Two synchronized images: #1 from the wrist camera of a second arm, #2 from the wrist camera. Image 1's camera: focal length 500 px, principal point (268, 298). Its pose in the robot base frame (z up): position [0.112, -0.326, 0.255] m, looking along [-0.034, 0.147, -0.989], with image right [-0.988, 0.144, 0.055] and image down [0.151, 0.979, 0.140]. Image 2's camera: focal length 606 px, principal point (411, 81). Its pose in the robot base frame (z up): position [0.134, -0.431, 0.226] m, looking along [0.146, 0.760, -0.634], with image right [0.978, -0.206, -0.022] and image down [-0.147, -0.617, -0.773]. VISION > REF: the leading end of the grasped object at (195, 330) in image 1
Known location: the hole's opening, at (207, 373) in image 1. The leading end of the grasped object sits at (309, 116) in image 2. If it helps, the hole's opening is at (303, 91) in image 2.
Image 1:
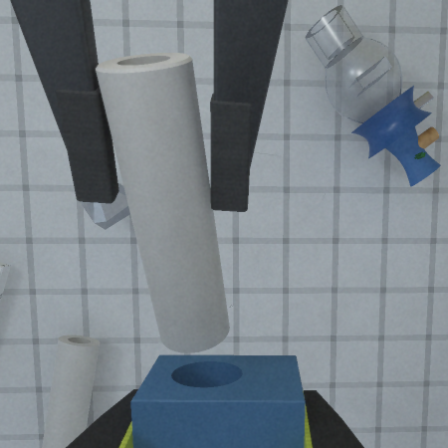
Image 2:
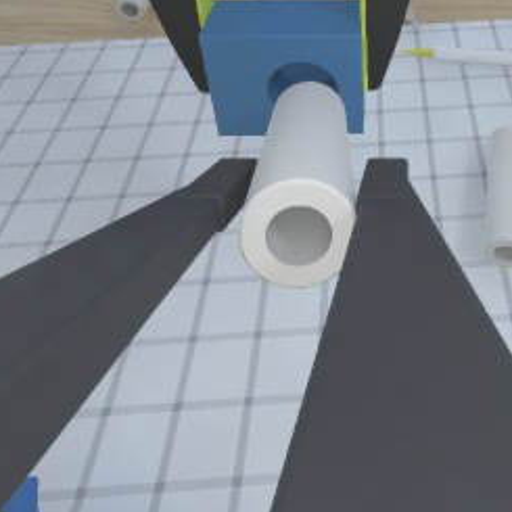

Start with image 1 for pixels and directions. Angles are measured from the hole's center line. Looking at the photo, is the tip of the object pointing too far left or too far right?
It's pointing too far right.
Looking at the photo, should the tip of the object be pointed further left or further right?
It should be pointed further left.
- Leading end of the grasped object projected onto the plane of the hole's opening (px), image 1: (196, 374)
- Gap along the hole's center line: 14.0 mm
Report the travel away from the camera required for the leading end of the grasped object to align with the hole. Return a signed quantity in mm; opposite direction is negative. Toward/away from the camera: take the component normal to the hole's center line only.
0.5
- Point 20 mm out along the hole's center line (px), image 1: (206, 310)
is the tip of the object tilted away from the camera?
yes
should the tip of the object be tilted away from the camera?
no
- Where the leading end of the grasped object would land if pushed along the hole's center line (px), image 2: (313, 88)
